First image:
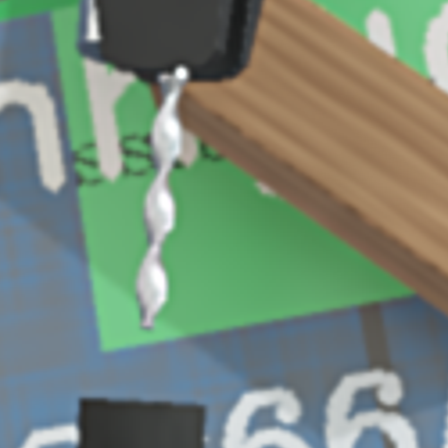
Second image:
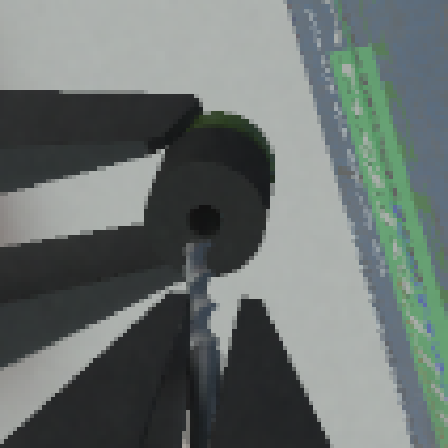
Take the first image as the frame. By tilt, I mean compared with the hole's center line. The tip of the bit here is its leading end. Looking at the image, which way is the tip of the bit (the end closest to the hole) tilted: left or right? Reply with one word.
left

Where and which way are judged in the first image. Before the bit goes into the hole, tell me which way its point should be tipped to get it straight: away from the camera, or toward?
Away

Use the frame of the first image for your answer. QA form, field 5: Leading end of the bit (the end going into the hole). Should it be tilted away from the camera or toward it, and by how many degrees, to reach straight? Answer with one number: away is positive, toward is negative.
6°
